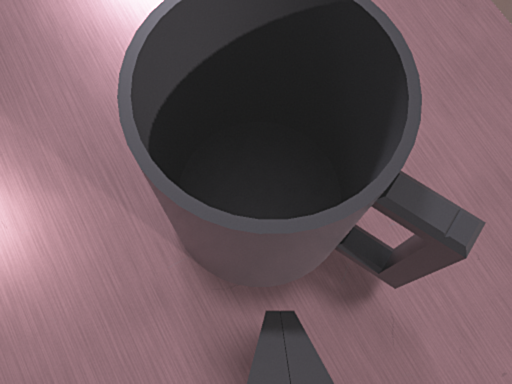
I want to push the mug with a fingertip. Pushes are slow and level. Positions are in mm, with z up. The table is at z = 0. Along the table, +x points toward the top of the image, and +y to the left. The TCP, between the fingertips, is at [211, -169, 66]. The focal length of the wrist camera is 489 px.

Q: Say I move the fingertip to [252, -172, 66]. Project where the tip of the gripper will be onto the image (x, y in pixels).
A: [285, 196]

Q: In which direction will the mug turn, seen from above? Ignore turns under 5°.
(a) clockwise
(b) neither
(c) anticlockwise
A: b
